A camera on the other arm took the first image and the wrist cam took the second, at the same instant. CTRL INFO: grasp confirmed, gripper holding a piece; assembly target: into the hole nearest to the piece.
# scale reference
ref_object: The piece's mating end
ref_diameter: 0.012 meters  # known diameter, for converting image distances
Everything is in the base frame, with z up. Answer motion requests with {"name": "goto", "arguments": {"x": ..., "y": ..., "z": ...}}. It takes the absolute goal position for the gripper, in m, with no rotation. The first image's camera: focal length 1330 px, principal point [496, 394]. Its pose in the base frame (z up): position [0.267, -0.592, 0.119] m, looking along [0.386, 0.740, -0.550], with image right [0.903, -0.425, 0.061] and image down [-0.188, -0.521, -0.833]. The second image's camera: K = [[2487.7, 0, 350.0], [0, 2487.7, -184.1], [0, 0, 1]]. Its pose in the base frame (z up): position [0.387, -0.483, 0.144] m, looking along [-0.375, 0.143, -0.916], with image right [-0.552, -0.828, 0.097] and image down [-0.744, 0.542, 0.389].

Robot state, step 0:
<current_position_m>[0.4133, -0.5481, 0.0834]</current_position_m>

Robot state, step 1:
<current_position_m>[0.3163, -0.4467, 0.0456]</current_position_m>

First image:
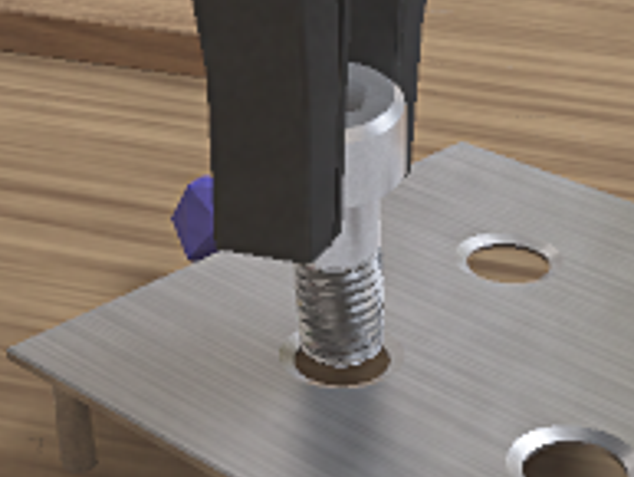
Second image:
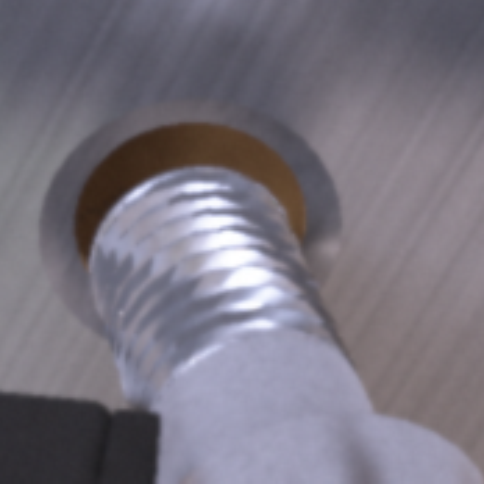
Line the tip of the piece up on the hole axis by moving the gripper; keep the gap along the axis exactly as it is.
{"name": "goto", "arguments": {"x": 0.3162, "y": -0.4468, "z": 0.0456}}
